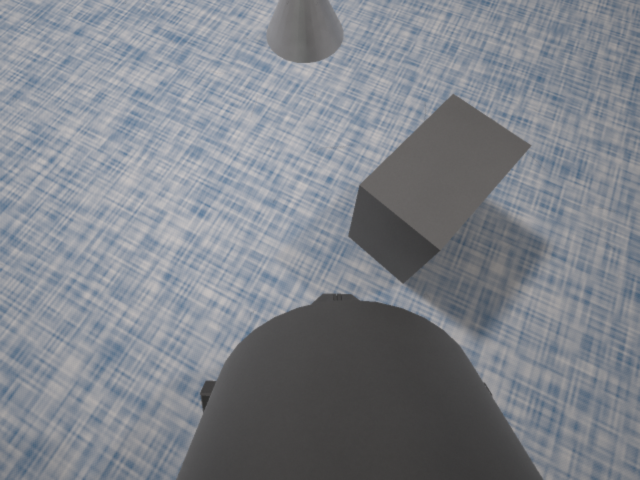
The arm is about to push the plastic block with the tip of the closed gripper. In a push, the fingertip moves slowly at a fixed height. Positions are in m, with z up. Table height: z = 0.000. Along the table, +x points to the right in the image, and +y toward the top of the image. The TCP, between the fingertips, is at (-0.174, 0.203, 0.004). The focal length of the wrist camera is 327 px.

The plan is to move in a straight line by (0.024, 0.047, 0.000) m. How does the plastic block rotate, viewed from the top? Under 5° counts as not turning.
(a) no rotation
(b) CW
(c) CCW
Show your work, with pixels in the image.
The push goes from (336, 299) to (379, 212).
In the image, it goes mostly up.
The center of mass is at (425, 197). Projected to the push's height, it's at (412, 218).
The push's line passes left of the center of mass.
Pushing up, left of the center of mass, turns it clockwise.
Answer: b
